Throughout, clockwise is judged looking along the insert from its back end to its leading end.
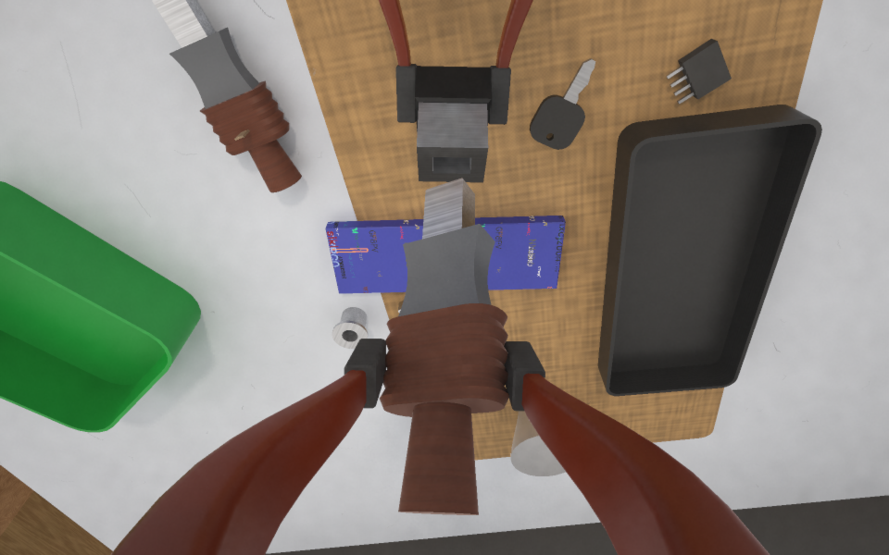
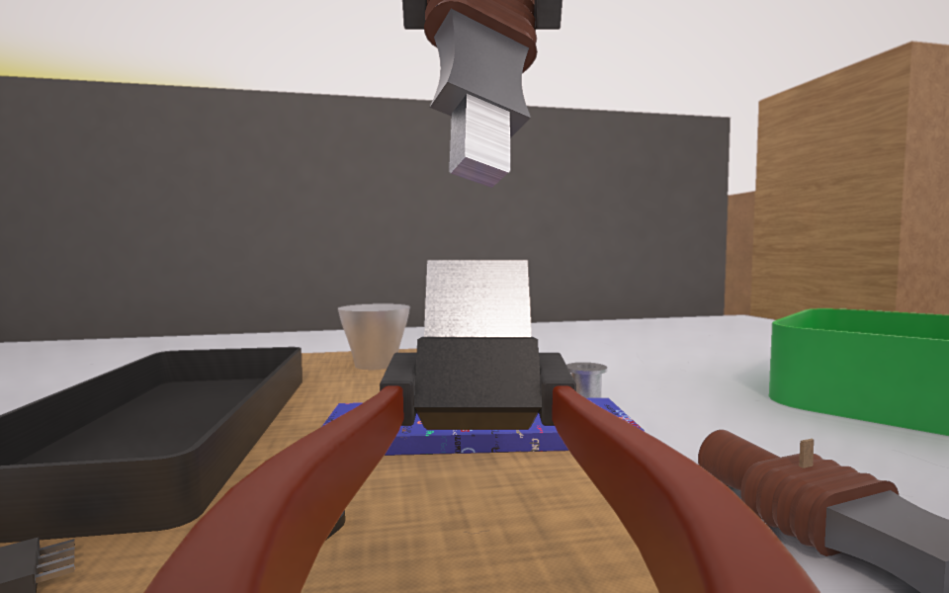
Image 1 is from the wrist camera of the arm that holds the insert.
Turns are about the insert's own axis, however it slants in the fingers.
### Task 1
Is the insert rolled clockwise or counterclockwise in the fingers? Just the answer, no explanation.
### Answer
Counterclockwise
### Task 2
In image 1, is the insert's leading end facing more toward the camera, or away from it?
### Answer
Away
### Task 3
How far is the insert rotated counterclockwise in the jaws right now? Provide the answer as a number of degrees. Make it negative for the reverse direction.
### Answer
29
